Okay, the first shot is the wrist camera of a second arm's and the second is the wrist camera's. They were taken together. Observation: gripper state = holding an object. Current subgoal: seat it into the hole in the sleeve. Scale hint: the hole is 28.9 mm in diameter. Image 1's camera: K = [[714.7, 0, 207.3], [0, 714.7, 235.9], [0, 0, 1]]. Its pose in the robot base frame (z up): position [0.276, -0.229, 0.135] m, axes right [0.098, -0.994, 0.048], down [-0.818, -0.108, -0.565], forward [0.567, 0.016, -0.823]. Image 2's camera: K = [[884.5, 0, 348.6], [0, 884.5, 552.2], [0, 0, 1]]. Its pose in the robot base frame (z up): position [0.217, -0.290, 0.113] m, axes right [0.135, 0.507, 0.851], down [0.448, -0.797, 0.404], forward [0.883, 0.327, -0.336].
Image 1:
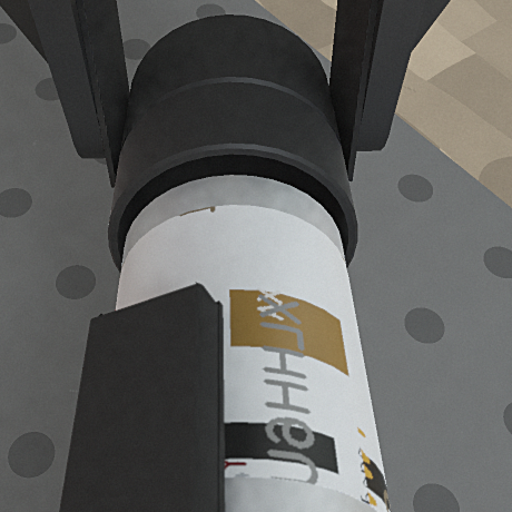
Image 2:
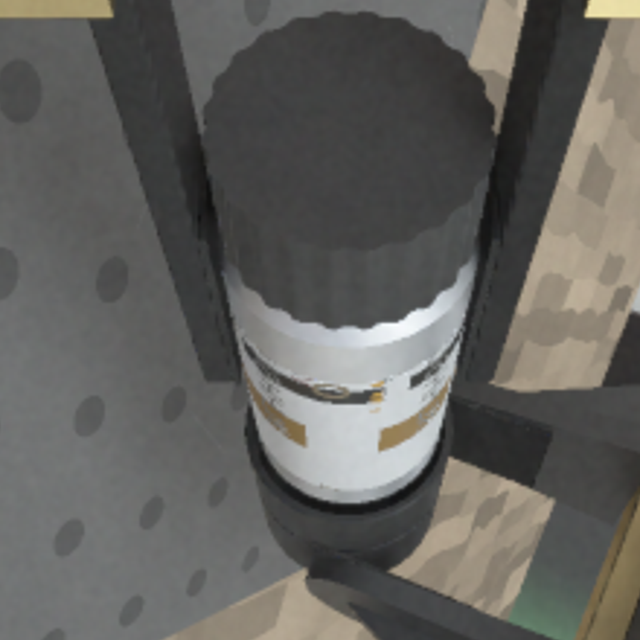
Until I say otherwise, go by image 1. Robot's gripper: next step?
It's lined up and straight, so slide it straight in.
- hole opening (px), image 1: (232, 246)
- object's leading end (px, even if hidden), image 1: (232, 248)
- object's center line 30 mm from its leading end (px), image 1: (237, 470)
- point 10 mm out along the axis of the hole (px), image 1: (233, 307)
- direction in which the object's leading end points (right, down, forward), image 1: [0.01, -0.69, 0.72]
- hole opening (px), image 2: (349, 424)
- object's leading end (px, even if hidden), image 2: (349, 423)
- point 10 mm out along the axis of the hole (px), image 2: (349, 393)
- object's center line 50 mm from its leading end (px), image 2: (349, 196)
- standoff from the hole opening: 0.3 mm
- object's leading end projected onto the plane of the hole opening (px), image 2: (349, 424)
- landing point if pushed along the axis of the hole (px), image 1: (232, 246)
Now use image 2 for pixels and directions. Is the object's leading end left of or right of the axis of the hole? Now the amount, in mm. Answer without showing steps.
0.0 mm
